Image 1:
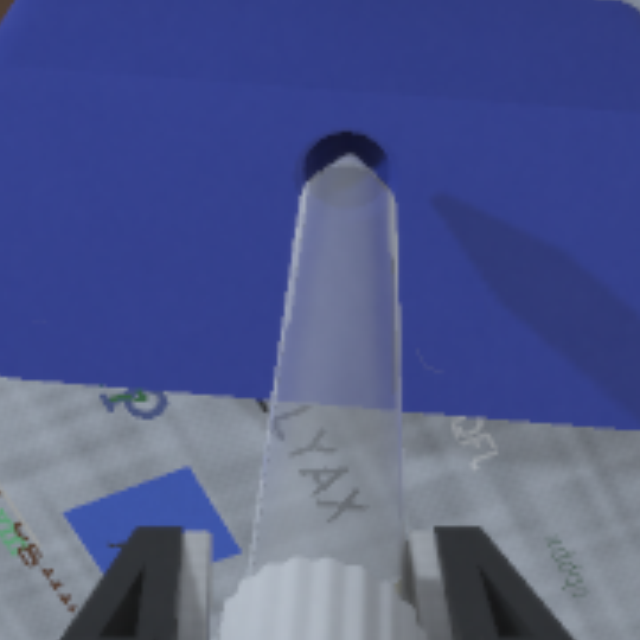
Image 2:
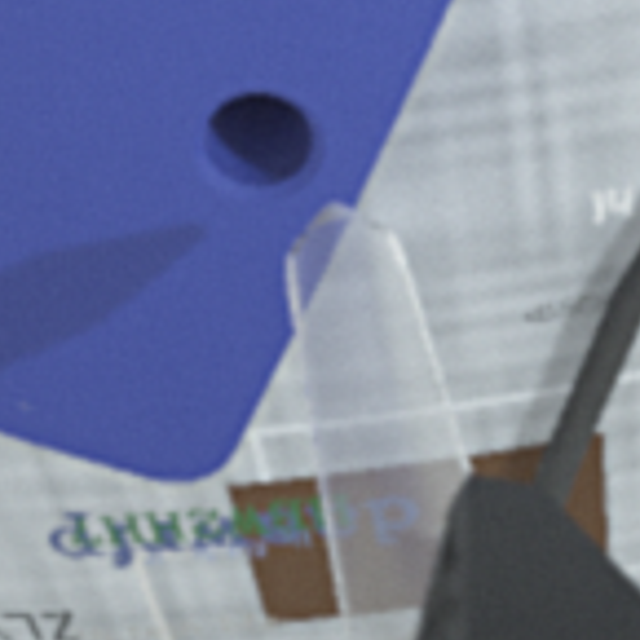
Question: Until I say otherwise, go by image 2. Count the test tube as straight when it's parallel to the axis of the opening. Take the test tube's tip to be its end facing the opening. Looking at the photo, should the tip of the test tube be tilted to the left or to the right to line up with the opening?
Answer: To the right.

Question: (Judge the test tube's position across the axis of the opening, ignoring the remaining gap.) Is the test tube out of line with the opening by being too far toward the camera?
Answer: No

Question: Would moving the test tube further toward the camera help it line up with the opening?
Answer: Yes

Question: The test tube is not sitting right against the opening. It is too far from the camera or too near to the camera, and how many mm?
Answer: Too far from the camera, by 2.3 mm.

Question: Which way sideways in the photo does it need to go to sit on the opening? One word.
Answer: left

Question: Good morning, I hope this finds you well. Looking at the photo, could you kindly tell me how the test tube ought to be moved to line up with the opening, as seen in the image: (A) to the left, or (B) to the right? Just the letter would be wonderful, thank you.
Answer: A

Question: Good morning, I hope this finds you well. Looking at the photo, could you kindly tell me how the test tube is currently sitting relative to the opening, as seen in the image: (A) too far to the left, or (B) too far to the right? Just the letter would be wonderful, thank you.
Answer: B

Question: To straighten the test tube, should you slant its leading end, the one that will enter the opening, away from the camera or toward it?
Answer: toward

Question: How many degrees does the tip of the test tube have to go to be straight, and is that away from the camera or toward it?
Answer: 3°, toward the camera

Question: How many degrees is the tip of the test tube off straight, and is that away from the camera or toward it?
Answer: 3°, away from the camera
